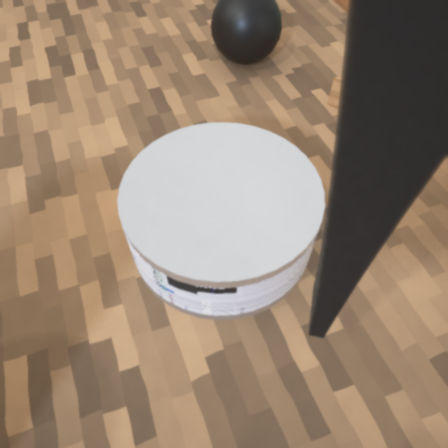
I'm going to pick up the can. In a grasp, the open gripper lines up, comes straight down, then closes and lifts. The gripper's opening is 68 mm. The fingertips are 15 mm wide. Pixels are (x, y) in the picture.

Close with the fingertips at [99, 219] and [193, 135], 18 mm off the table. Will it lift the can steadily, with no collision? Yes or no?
No
